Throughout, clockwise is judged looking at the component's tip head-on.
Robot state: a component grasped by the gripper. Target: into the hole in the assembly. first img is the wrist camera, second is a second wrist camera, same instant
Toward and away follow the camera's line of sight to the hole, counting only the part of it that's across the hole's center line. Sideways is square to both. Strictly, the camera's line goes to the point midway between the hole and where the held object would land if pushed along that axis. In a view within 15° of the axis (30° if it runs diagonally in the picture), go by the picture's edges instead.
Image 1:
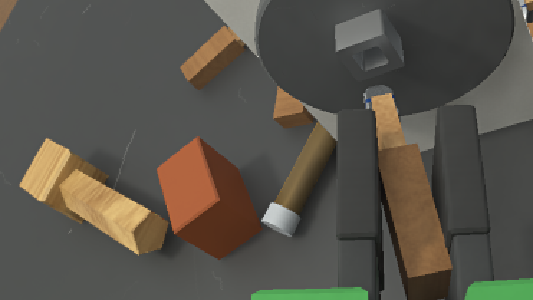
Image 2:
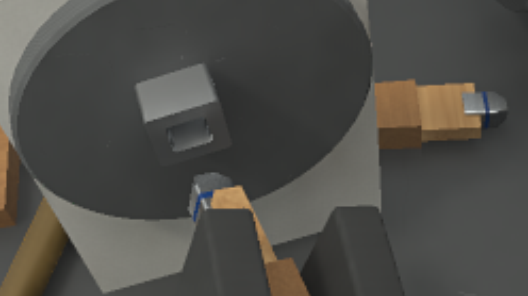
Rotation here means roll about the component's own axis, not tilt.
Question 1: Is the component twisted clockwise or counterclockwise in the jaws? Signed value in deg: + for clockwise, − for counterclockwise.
0
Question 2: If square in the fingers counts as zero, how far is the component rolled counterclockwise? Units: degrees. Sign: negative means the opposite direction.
0
